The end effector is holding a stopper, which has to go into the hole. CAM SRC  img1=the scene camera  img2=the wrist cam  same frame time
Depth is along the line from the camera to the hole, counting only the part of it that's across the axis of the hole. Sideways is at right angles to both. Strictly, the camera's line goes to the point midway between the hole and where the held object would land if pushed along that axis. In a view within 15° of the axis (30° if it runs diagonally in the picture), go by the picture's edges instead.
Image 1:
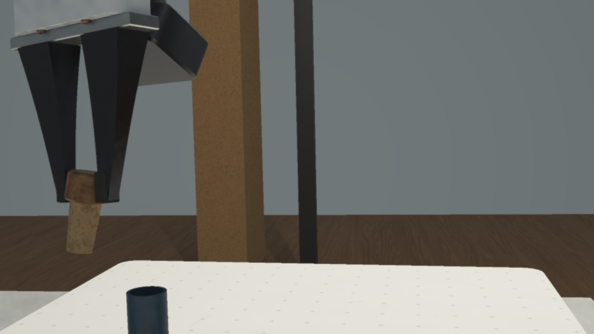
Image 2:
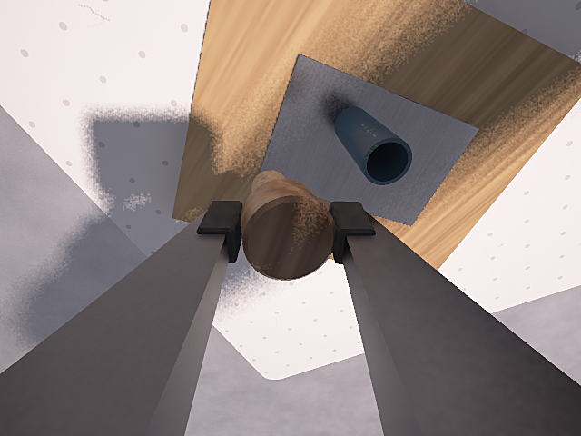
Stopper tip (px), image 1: (79, 251)
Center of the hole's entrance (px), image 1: (146, 291)
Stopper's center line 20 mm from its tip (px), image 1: (84, 210)
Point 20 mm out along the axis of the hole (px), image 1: (144, 247)
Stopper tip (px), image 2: (269, 188)
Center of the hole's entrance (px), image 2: (387, 162)
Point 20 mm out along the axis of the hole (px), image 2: (409, 186)
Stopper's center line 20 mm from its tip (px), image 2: (278, 210)
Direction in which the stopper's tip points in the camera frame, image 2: [-0.15, -0.42, 0.90]
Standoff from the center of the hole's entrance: 14 mm
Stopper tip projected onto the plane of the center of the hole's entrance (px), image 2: (269, 171)
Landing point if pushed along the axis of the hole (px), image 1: (80, 279)

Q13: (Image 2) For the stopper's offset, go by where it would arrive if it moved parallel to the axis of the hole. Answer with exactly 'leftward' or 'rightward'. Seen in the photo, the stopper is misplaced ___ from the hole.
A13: leftward

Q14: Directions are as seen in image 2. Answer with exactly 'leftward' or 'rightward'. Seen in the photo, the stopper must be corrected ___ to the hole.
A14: rightward

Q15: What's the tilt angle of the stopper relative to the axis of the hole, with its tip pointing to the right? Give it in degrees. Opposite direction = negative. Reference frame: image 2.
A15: -9

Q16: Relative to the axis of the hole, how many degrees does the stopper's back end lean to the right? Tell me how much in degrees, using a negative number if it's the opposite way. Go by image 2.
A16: 9

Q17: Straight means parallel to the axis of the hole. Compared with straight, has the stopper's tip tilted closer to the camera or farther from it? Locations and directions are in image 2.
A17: Farther from the camera.

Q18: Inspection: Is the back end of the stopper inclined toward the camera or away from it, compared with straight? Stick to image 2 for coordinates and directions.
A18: The back end is inclined 4° toward the camera.

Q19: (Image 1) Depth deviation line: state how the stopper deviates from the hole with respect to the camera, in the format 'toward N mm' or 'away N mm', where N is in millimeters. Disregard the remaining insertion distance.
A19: away 32 mm
